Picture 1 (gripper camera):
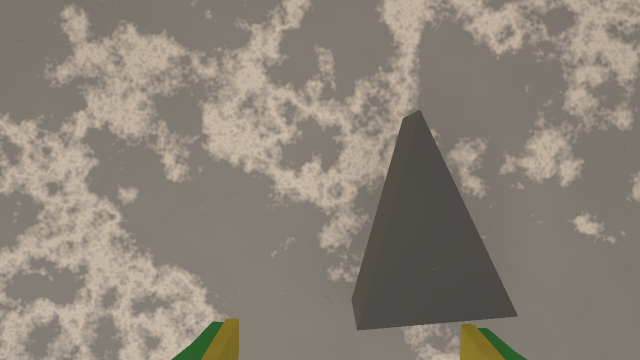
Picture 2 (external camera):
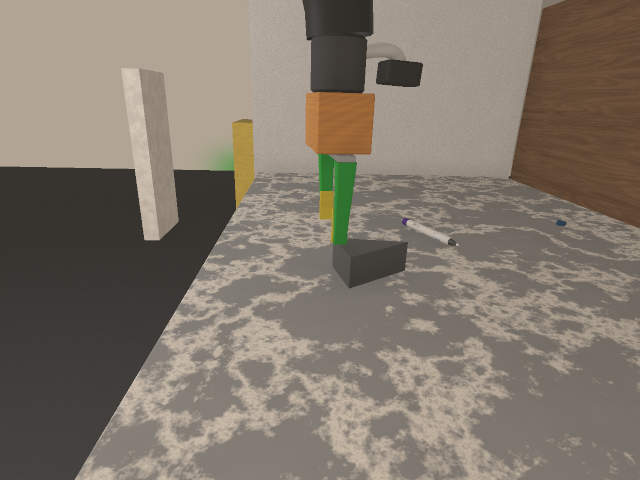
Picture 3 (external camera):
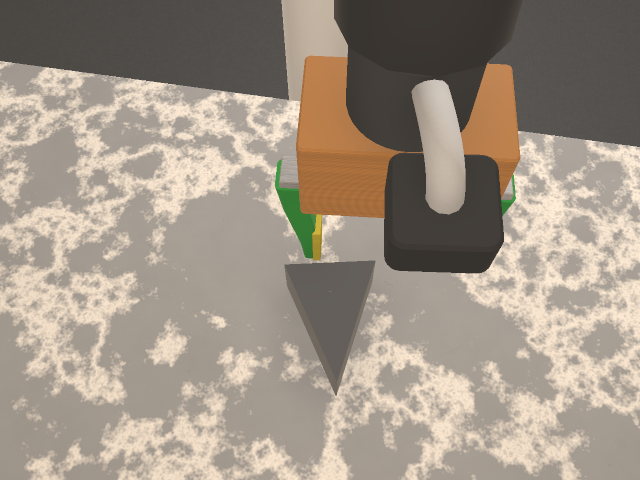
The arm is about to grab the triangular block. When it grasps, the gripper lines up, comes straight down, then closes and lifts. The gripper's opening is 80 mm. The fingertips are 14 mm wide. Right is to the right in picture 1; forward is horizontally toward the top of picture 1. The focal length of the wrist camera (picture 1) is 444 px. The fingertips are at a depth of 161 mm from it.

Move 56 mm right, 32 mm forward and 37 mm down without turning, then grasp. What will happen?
A finger hits the triangular block on the way in.

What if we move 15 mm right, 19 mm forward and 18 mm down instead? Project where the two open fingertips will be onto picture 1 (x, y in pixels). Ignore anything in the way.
(285, 275) and (485, 280)

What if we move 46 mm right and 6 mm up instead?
(368, 349) and (600, 355)
